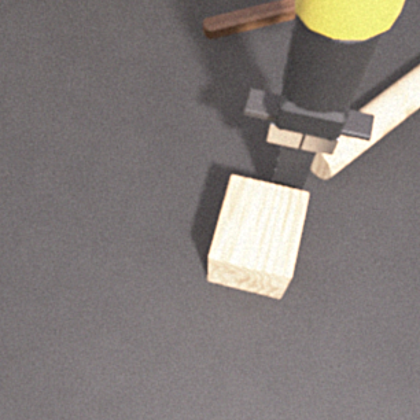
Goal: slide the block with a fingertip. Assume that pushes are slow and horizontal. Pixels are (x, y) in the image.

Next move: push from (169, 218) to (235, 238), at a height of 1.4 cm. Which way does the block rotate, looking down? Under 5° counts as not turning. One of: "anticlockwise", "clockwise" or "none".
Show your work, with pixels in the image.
In the image, it goes mostly right.
The center of mass is at (256, 238). Projected to the push's height, it's at (254, 244).
The push's line passes through the center of mass.
Pushing right, through the center of mass, slides it with almost no turn.
Answer: none
